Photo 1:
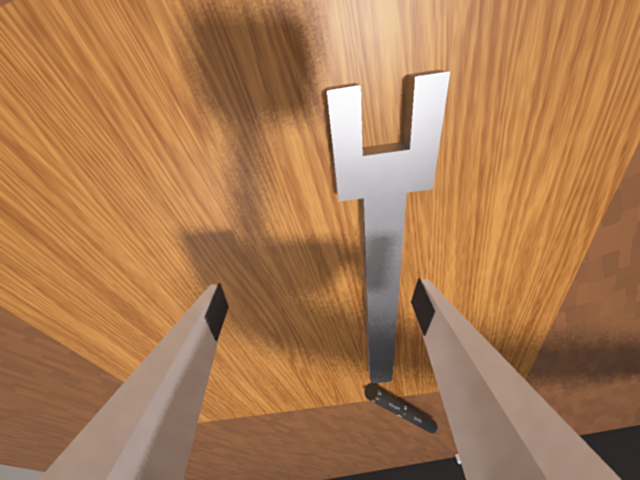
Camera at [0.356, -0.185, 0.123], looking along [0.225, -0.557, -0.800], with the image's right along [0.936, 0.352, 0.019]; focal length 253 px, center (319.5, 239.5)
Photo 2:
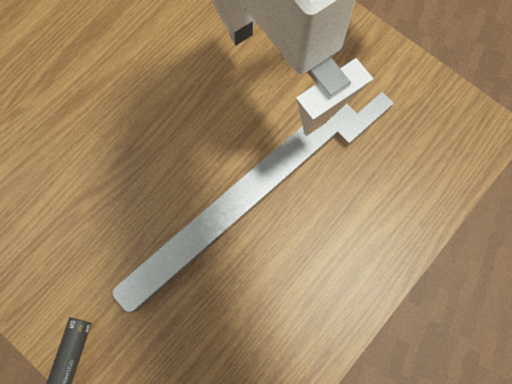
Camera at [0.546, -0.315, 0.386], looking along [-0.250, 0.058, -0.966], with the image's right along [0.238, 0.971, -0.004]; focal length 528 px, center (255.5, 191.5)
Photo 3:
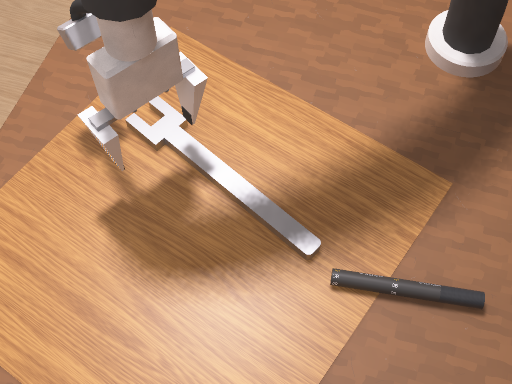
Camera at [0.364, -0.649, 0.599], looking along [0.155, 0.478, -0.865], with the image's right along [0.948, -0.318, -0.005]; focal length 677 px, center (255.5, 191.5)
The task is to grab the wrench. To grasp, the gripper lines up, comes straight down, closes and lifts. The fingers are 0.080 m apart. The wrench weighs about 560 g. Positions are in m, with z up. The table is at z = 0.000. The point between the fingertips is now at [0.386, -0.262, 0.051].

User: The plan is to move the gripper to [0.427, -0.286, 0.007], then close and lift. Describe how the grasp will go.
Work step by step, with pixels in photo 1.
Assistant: Open fingertips: [302, 278] and [424, 275]
Their height above the table: 0.007 m
Way in: clear.
The fingers overlap it by 0.006 m from their tips.
Width at the pads: 0.021 m
Once gripped, the pads press on it about 5° from head-on.
Weight: about 560 g
Center of mass: [381, 279], 0.003 m horizontally from the middle of where it's gripped
The pads can hold that.
Answer: It's held firmly, and lifts cleanly.
